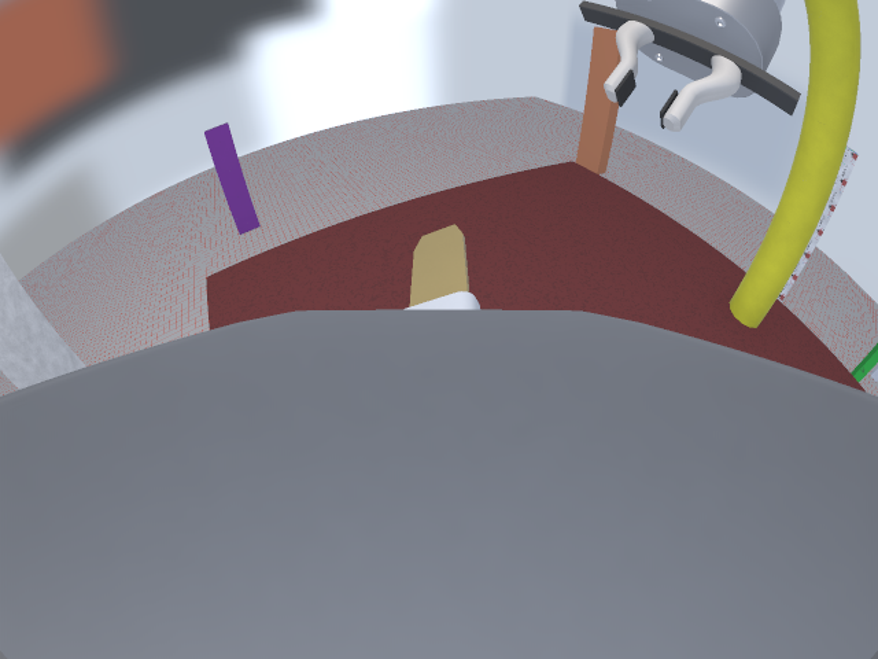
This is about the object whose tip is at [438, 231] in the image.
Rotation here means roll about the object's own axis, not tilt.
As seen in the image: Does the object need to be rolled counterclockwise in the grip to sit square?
No
